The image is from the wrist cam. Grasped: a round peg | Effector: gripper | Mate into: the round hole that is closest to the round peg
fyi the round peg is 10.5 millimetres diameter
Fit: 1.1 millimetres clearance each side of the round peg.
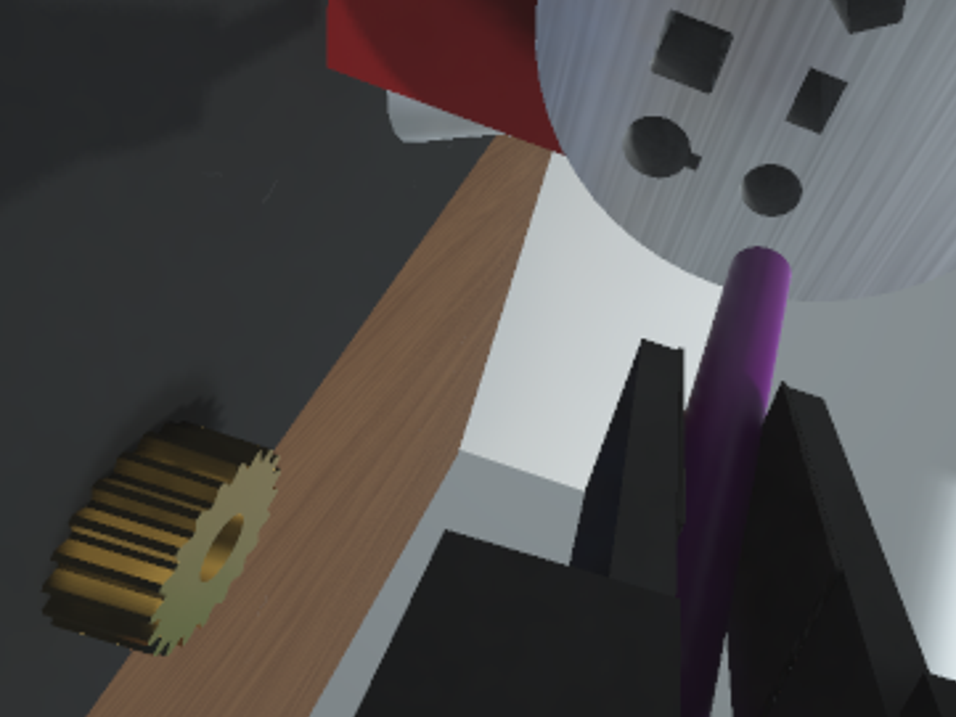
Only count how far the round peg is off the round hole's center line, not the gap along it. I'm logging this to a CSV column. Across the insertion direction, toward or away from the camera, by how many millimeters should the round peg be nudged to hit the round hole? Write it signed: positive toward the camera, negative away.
-3.5
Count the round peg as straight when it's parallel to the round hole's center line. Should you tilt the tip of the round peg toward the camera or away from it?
toward
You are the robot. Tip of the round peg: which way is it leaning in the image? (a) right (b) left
a
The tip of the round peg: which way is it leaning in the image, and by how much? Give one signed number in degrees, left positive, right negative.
-4°
